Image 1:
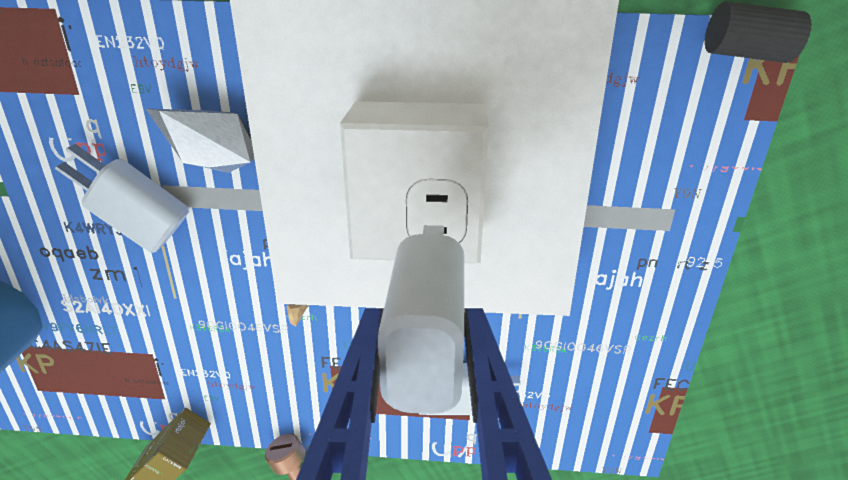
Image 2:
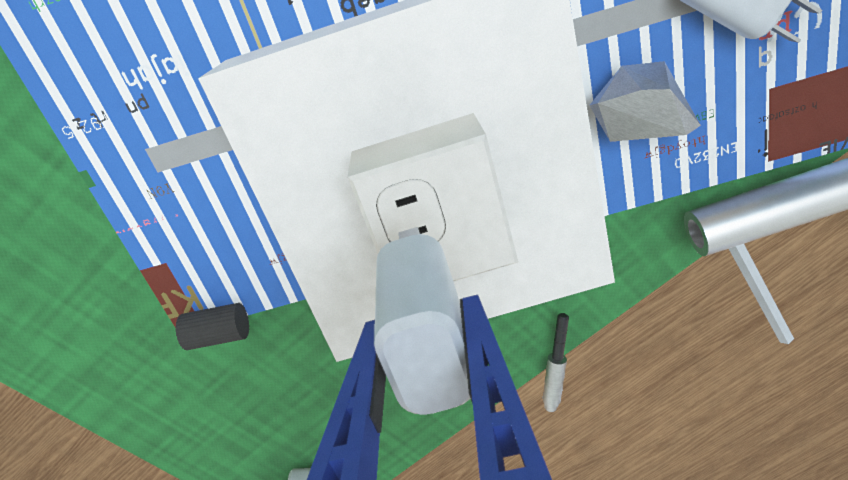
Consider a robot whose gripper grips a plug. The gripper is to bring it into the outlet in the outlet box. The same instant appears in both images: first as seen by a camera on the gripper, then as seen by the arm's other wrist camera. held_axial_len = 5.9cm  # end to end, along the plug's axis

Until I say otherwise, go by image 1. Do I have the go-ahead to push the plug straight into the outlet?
Yes. It's lined up and straight, so slide it straight in.
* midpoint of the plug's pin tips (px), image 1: (433, 244)
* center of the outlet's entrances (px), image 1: (436, 214)
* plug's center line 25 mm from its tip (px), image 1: (429, 288)
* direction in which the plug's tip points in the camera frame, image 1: [0.07, -0.48, 0.87]
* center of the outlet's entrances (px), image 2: (411, 216)
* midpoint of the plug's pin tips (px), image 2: (414, 247)
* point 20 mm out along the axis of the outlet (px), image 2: (414, 242)
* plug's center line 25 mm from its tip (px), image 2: (419, 289)
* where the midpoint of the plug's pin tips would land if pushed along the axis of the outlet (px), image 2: (411, 217)
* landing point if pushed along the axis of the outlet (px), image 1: (437, 213)
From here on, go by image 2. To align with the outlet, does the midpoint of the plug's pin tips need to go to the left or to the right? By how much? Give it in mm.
0 mm
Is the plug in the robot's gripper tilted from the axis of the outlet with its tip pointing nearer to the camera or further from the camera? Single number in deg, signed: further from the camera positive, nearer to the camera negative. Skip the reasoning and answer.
0
